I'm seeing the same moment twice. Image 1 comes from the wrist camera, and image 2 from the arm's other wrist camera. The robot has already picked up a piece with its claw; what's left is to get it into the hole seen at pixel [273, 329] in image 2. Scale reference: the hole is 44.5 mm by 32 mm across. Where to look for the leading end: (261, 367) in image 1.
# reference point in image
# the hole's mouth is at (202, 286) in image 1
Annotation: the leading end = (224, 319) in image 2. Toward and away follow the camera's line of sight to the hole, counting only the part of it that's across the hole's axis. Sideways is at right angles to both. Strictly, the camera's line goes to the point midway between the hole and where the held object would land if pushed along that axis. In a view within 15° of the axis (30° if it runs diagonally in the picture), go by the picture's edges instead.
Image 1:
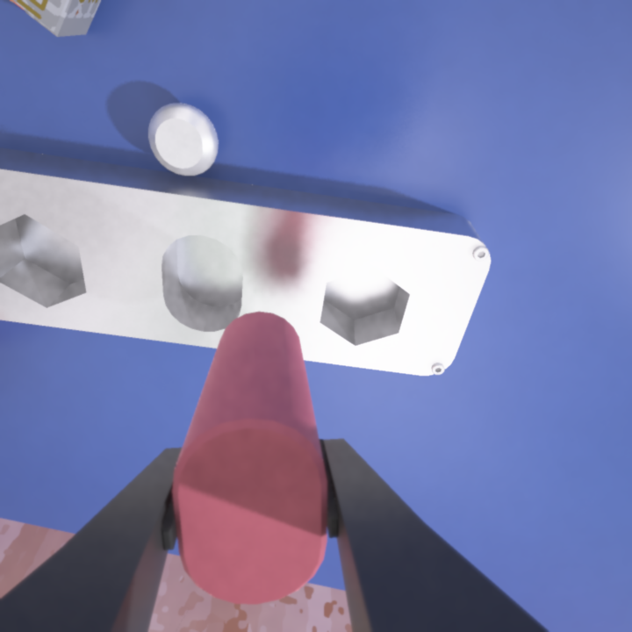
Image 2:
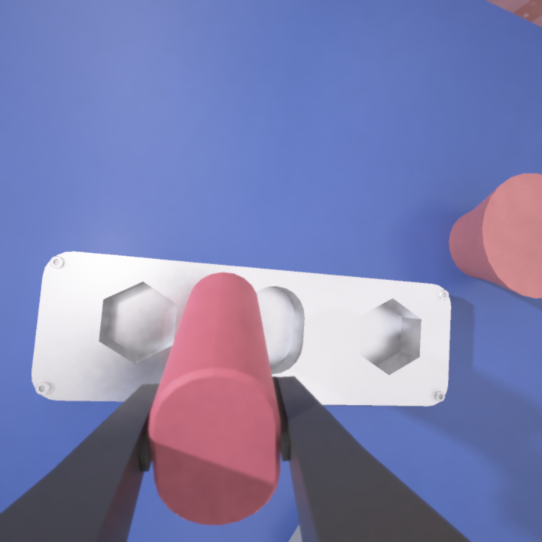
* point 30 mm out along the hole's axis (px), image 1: (180, 330)
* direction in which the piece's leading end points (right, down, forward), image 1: [-0.09, -0.26, 0.96]
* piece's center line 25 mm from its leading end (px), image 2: (222, 348)
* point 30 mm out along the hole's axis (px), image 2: (289, 336)
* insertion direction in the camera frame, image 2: [-0.22, 0.06, 0.97]
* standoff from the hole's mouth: 37.2 mm
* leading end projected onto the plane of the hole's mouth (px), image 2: (216, 314)
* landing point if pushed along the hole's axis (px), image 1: (274, 308)
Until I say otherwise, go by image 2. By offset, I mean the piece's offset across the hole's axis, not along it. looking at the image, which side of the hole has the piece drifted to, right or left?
left
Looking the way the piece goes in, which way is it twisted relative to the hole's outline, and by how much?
Counterclockwise, 7.6°
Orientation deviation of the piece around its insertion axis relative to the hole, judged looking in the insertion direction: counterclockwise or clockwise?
counterclockwise
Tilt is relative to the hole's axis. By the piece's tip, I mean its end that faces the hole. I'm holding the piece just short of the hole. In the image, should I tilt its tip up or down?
Down
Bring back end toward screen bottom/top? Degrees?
Toward screen top, 18.7°
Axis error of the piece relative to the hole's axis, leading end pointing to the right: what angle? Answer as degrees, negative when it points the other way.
6.6
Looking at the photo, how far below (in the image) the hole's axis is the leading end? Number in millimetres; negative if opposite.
-7.9
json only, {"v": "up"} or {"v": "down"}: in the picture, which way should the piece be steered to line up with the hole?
{"v": "down"}
